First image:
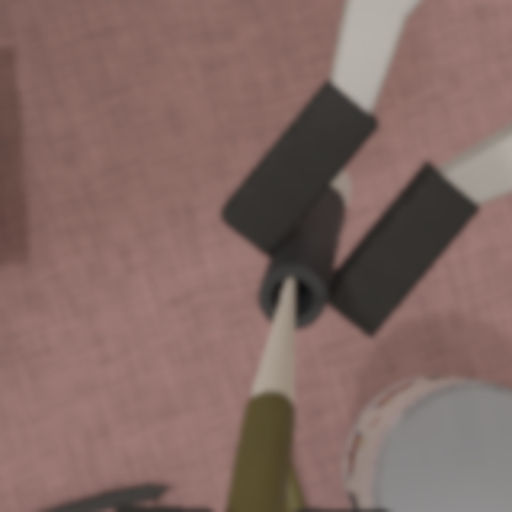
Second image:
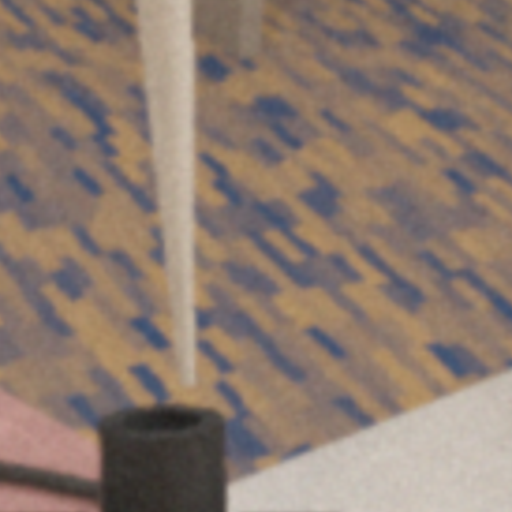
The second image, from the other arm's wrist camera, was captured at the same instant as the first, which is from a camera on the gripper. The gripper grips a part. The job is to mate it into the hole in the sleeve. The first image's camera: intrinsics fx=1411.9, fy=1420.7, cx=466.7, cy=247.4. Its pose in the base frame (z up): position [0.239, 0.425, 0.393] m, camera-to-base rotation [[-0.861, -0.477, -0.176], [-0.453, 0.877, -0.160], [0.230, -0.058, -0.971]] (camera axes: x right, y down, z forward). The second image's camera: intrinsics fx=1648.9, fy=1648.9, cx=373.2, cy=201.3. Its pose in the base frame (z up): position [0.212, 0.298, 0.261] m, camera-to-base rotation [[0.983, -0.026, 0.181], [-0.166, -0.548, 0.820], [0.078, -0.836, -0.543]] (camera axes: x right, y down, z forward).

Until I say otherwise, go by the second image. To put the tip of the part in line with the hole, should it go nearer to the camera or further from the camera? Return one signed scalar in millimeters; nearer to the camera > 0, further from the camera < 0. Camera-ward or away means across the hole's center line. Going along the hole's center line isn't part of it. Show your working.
The second image: leading end at [186, 384], hole at [162, 420]
The first image: leading end at [290, 281], hole at [292, 298]
Let g be the gap along the axis, d the offset away from the second image's camera, and s the offset to the right in the second image
s ≈ 2.1 mm
In the second image it looks 3.0 mm out along the axis: 0.96 g + 0.27 d = 3.0
In the first image it looks -2.5 mm out along the axis: 0.37 g + 0.89 d - 0.27 s = -2.5
Solving: g = 4.2 mm, d = -3.9 mm
=> -3.9
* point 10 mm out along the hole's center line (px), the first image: [285, 321]
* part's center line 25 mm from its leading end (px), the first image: [281, 342]
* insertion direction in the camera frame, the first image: [-0.01, -0.32, 0.95]
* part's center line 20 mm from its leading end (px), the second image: [173, 150]
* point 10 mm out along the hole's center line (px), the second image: [160, 308]
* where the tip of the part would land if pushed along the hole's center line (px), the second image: [187, 431]
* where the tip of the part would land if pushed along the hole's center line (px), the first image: [293, 272]
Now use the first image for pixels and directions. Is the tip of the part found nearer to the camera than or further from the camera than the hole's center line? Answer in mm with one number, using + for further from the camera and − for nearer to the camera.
-4.3
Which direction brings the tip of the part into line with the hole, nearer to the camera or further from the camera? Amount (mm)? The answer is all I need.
4.3 mm further
